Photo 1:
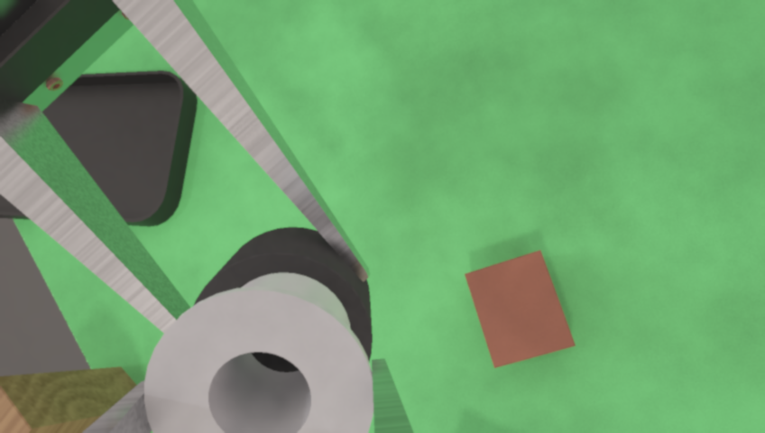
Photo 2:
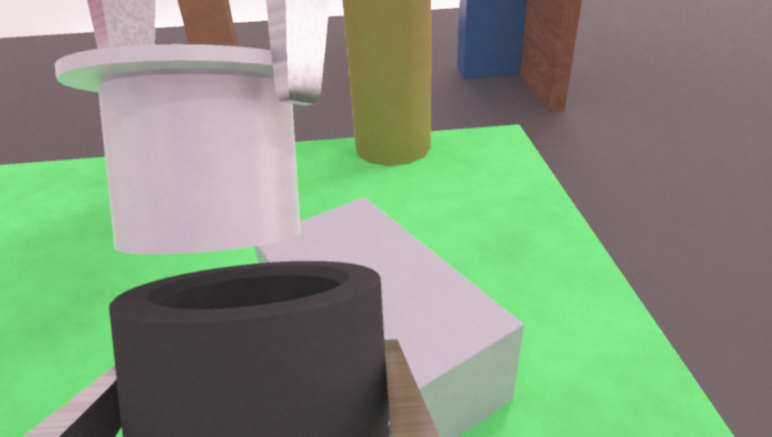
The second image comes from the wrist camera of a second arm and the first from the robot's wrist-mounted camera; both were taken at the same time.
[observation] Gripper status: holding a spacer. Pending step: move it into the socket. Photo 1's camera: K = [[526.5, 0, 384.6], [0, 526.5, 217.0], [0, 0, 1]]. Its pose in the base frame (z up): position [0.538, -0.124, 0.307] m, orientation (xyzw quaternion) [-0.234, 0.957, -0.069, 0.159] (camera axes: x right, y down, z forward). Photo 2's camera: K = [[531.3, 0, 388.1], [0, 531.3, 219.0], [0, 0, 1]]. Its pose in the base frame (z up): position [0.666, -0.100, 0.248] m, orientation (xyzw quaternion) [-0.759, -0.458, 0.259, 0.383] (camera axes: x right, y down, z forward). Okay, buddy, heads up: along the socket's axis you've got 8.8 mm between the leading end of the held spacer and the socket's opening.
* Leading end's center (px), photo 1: (285, 335)
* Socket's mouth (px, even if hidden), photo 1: (280, 342)
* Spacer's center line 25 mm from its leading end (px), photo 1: (263, 390)
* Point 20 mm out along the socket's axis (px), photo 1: (265, 382)
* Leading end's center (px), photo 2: (212, 238)
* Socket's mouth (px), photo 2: (252, 283)
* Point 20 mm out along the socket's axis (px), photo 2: (243, 170)
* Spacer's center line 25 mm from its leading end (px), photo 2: (200, 89)
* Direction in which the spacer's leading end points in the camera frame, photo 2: [0.04, 0.99, 0.11]
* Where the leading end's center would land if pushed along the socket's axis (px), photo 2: (216, 288)
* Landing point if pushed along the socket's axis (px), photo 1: (290, 321)
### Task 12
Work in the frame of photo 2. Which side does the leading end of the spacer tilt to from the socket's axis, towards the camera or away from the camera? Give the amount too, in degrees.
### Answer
Away, 1°
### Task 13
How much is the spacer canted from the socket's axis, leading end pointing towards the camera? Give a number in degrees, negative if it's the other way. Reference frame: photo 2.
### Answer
-1
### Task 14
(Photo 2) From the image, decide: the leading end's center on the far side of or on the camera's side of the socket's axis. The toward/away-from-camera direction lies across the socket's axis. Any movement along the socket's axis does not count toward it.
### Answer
Camera's side
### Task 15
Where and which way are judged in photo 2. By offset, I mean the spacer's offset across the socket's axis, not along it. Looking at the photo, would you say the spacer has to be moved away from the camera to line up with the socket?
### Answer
Yes
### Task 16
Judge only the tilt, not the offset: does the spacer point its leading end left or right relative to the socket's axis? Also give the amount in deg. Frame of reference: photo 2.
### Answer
0°
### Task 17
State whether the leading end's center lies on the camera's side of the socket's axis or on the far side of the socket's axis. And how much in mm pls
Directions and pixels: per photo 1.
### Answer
Camera's side, 6.1 mm
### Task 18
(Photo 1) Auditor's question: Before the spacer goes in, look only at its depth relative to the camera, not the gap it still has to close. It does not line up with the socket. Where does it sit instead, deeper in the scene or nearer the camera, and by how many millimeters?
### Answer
Nearer the camera, 6.1 mm
